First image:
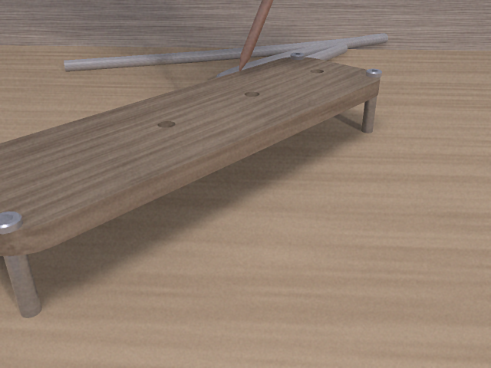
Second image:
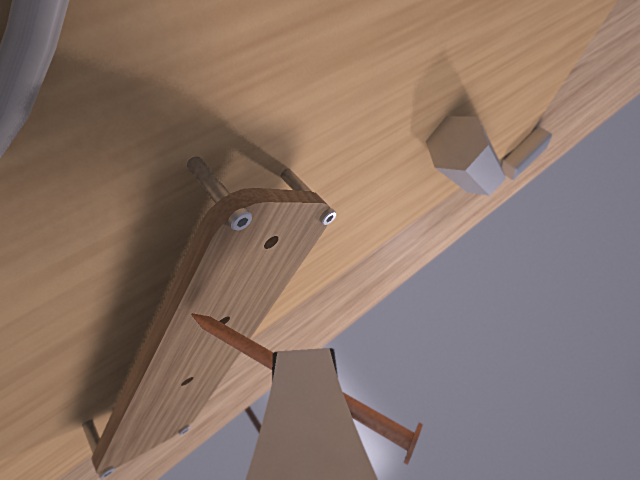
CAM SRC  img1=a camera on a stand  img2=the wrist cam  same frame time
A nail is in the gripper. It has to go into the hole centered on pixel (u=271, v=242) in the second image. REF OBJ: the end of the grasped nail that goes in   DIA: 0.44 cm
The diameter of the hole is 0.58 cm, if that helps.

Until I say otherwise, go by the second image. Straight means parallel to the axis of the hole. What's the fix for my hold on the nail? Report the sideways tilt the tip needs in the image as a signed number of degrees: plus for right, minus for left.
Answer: 23°
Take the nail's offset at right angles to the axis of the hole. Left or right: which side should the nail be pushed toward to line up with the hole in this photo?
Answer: right
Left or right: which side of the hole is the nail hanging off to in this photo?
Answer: left
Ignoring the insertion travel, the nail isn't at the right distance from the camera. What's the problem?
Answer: It's too far from the camera.
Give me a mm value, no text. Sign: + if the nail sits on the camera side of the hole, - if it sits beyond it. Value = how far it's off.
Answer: -5
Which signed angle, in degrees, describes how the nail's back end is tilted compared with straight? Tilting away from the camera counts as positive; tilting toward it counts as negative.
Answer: -8°
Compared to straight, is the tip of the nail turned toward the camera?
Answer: No
